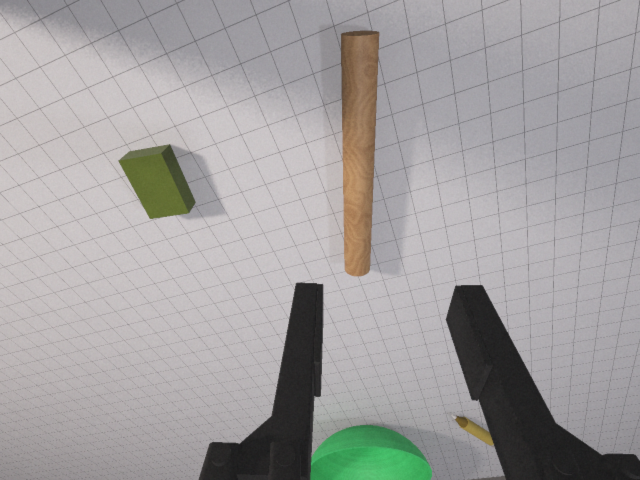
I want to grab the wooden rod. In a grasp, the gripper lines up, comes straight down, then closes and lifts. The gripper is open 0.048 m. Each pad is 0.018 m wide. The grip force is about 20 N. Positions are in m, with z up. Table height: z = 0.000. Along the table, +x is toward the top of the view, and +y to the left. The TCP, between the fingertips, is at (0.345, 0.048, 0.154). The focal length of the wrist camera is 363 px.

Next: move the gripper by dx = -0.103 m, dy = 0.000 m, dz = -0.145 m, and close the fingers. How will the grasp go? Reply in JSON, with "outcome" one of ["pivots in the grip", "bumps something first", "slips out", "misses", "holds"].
{"outcome": "holds"}

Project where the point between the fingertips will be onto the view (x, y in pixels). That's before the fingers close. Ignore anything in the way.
(353, 264)

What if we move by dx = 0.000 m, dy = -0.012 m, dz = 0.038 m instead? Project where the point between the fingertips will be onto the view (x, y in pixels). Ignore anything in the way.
(440, 395)

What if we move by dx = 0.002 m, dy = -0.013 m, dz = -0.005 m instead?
(419, 289)
